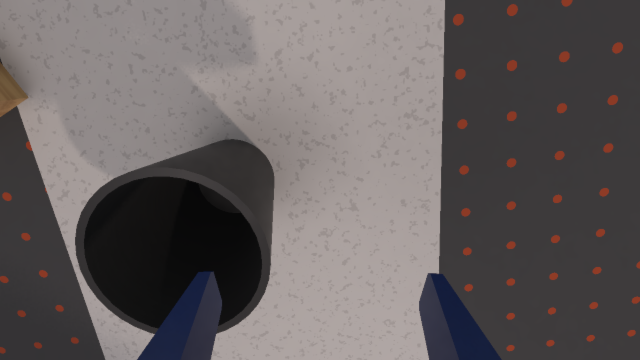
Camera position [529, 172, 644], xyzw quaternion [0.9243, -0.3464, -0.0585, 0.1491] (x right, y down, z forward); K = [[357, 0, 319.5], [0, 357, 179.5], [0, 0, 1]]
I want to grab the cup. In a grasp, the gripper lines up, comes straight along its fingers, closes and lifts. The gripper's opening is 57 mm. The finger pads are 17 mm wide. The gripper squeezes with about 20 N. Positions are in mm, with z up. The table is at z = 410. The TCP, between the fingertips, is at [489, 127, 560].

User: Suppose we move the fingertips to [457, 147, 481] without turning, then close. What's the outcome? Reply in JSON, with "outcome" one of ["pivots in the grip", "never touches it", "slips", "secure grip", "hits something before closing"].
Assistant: {"outcome": "secure grip"}

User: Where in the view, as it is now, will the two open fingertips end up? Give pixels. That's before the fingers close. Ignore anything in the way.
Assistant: [186, 201] and [302, 202]

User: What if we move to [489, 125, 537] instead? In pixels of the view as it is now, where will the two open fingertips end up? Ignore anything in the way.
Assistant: [241, 251] and [409, 252]

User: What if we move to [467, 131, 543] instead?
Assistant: [178, 287] and [350, 289]
